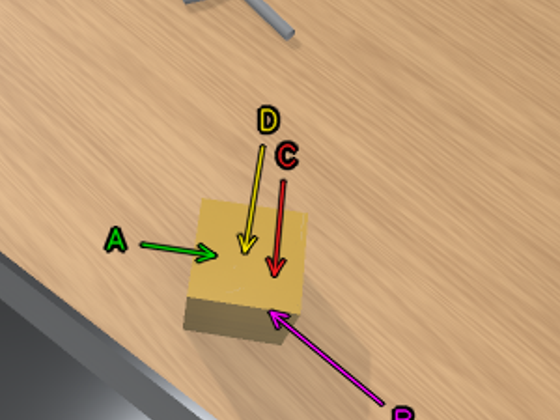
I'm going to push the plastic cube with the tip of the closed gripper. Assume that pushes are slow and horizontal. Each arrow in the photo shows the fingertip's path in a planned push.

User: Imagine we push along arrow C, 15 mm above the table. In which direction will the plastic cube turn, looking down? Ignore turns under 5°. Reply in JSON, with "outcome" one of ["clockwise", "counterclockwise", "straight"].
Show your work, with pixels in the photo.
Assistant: The push goes from (283, 181) to (274, 274).
In the photo, it goes mostly down.
The center of mass is at (242, 273). Projected to the push's height, it's at (241, 277).
The push's line passes right of the center of mass.
Pushing down, right of the center of mass, turns it clockwise.
Answer: {"outcome": "clockwise"}
